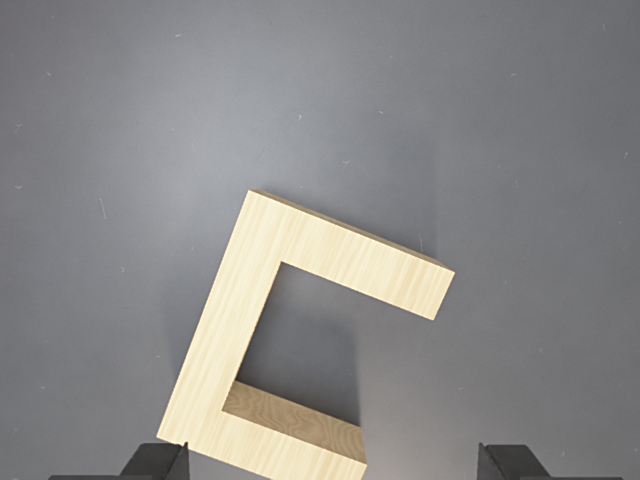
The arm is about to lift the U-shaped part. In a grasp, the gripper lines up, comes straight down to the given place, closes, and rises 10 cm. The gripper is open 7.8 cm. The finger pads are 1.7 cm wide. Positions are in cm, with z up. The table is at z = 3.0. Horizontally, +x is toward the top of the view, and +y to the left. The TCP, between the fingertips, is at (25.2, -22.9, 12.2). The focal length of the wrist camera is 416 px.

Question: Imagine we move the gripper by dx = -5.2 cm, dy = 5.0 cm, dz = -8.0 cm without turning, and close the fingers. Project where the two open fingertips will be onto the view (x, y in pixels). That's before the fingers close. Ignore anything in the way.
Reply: (142, 454) and (304, 454)

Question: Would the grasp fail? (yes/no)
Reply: yes
